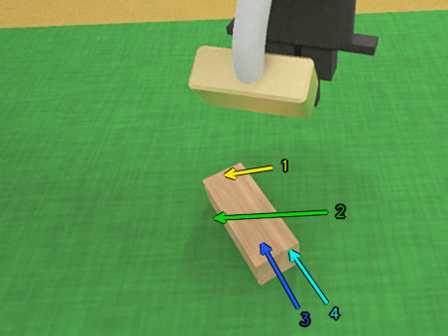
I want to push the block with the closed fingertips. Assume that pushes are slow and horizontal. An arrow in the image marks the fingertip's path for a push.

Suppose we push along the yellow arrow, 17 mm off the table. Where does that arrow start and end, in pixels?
From [271, 167] to [226, 174]

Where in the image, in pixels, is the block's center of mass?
[249, 219]

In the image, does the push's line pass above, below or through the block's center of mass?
Above it

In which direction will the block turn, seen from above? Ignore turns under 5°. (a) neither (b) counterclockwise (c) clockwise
b
